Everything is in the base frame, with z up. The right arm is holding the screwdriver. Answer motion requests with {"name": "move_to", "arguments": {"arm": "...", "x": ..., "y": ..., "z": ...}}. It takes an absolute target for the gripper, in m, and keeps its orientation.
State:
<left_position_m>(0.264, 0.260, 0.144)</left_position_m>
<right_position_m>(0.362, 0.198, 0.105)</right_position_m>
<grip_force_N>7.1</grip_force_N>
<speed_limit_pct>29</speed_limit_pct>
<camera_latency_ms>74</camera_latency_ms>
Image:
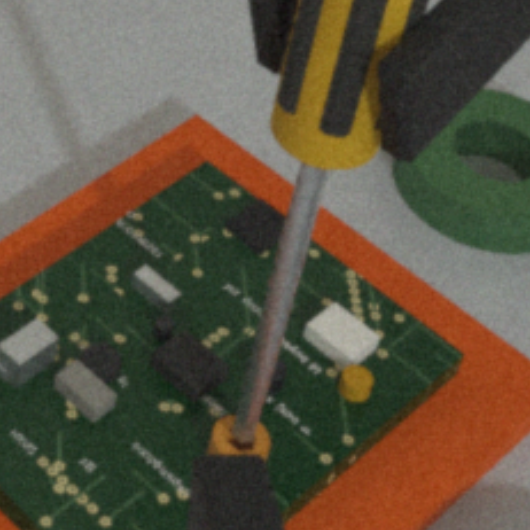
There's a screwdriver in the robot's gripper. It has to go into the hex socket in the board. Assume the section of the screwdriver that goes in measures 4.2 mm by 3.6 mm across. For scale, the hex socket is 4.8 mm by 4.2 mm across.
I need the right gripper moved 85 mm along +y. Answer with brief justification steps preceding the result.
Now at (0.362, 0.198, 0.105)
Move by (0.000, 0.085, 0.000)
x: 0.362 + 0.000 = 0.362
y: 0.198 + 0.085 = 0.283
z: 0.105 + 0.000 = 0.105
Final answer: {"name": "move_to", "arguments": {"arm": "right", "x": 0.362, "y": 0.283, "z": 0.105}}
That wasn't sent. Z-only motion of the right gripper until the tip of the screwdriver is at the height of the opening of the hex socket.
{"name": "move_to", "arguments": {"arm": "right", "x": 0.362, "y": 0.198, "z": 0.104}}
